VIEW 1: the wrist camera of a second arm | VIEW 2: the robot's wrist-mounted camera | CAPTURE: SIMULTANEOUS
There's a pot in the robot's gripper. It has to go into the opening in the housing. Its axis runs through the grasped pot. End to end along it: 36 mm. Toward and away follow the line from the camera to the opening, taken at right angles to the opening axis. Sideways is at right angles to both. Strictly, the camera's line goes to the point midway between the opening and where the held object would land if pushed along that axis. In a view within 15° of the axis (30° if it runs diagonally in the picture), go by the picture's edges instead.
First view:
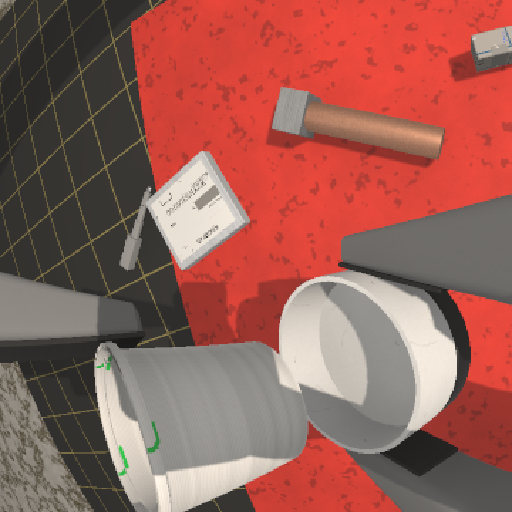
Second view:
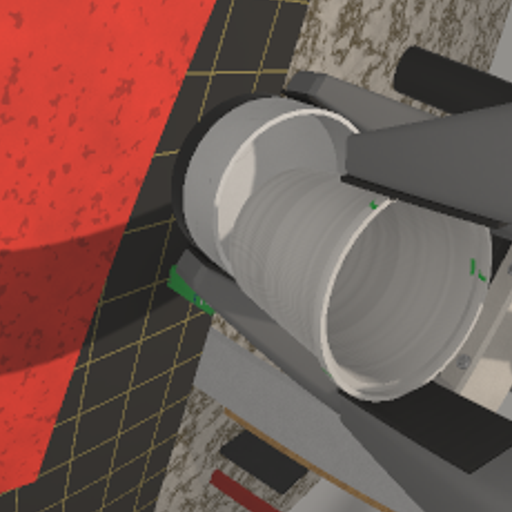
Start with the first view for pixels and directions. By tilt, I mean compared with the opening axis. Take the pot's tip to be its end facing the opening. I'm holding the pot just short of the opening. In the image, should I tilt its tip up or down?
Up
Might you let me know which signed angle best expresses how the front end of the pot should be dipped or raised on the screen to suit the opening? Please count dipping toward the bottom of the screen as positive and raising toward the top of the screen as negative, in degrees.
-3.7°
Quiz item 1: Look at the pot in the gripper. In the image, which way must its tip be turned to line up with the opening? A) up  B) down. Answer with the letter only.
A
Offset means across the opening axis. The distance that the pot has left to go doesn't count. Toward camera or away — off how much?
12.2 mm away from the camera.
